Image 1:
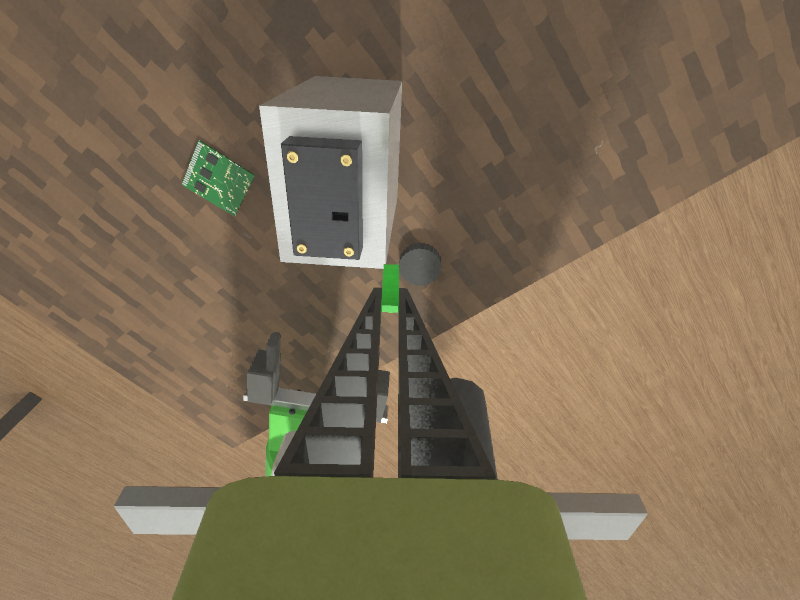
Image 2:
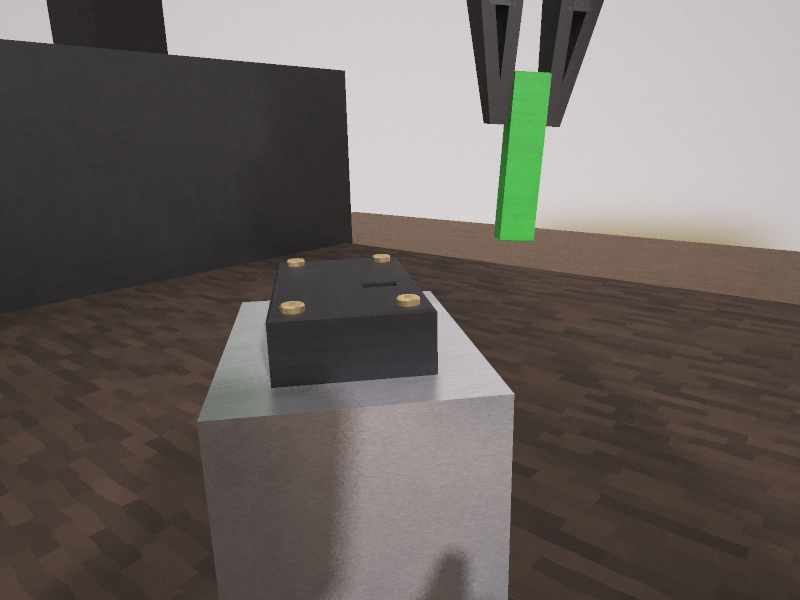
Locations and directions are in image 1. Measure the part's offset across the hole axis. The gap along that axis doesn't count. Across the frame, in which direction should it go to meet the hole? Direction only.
left

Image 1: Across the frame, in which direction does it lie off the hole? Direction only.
right

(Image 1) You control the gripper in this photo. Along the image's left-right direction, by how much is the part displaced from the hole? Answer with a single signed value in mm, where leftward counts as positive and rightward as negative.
-32.0 mm

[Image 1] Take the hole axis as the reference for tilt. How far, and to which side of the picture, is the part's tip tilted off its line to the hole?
4° to the left

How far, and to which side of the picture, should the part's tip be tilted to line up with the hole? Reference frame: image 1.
4° to the right

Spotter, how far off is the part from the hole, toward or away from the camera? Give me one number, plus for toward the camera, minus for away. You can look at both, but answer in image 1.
-12.9 mm
